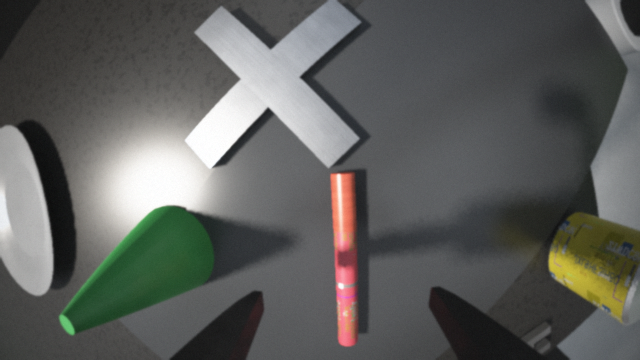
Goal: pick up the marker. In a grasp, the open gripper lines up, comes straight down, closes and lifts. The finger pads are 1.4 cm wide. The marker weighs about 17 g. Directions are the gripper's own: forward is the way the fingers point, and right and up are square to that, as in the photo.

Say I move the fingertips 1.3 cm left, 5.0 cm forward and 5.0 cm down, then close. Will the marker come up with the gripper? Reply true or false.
false
